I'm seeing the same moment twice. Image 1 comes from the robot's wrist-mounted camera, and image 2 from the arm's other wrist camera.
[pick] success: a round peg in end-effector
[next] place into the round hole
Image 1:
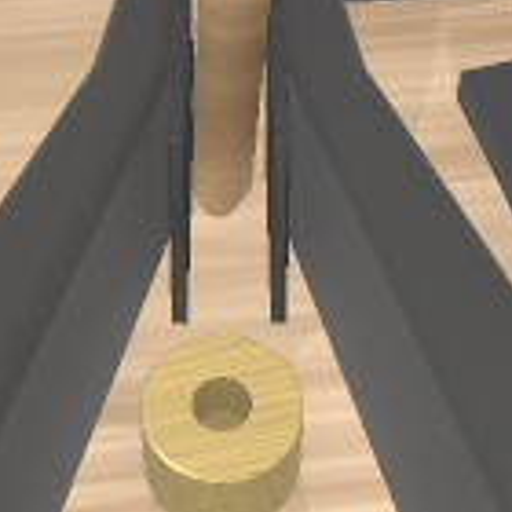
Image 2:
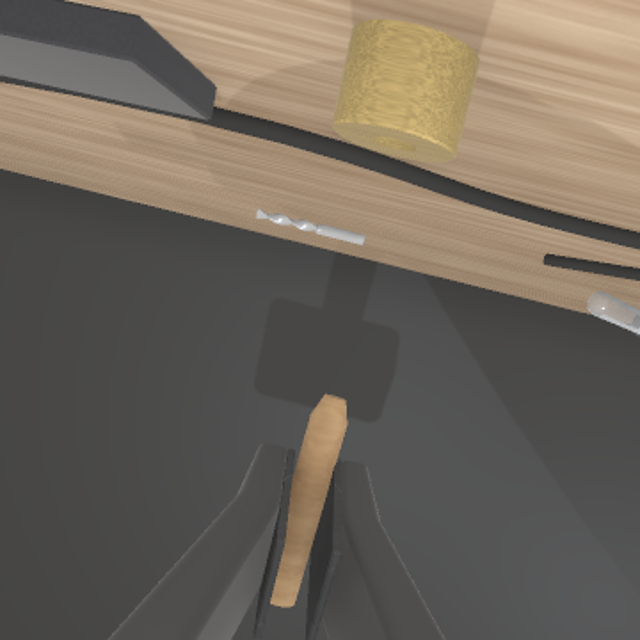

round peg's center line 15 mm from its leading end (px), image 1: (225, 113)
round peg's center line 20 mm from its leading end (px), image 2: (305, 502)
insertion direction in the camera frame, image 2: [0.23, -0.94, -0.25]
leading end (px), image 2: (335, 397)
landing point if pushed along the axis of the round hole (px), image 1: (220, 401)
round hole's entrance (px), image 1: (221, 404)
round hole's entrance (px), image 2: (393, 143)
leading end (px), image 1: (218, 202)
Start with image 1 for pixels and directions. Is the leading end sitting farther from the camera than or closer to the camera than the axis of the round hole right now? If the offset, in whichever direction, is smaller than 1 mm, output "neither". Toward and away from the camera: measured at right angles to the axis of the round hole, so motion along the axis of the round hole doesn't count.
neither
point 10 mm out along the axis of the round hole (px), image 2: (378, 207)
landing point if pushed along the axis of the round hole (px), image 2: (394, 144)
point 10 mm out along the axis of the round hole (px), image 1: (221, 362)
